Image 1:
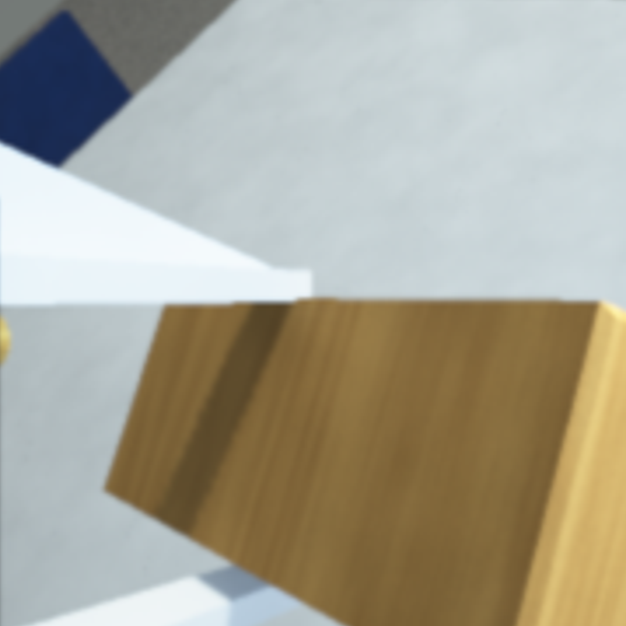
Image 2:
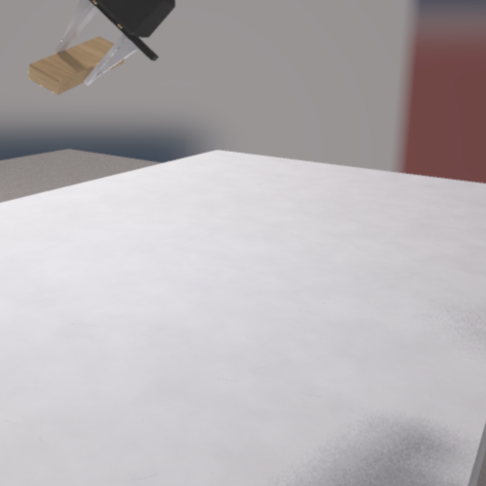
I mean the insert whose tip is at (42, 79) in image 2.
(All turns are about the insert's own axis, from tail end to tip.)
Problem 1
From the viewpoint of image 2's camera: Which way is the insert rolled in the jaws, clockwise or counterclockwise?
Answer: Counterclockwise

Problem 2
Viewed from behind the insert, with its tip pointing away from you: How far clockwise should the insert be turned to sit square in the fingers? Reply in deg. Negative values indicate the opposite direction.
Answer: -19
